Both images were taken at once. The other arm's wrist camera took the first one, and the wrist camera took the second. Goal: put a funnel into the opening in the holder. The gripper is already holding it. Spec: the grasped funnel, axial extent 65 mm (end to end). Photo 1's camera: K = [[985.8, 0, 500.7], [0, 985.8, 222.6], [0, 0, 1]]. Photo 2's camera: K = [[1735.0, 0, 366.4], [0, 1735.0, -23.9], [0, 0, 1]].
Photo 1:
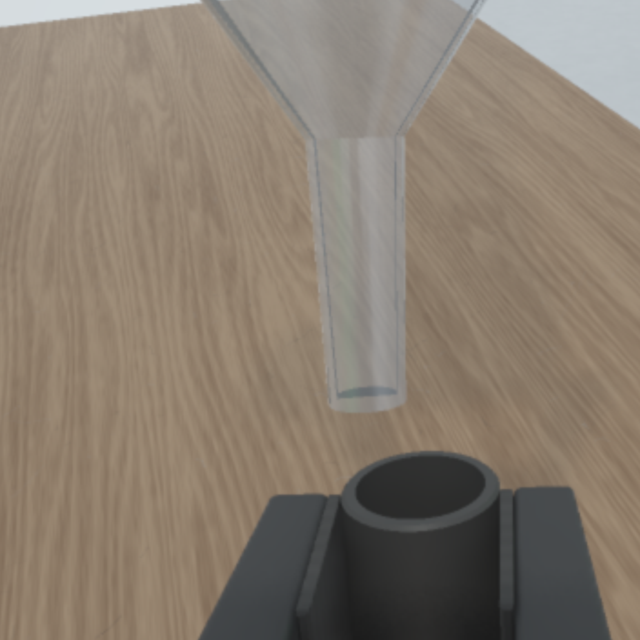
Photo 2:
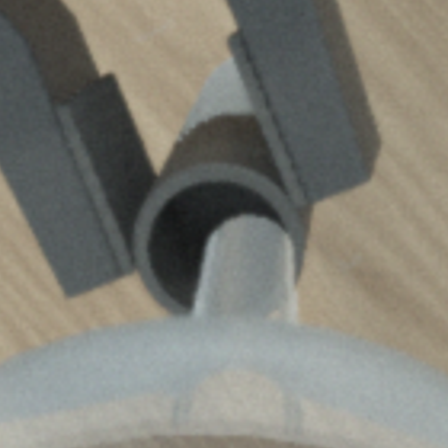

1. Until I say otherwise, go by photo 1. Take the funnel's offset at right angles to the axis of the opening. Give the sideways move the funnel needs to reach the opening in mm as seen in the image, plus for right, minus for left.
+4.6 mm
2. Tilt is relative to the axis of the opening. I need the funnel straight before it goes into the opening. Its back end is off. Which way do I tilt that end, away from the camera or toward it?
Toward the camera.
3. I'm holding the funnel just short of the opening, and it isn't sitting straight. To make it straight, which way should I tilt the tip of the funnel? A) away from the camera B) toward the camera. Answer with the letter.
A
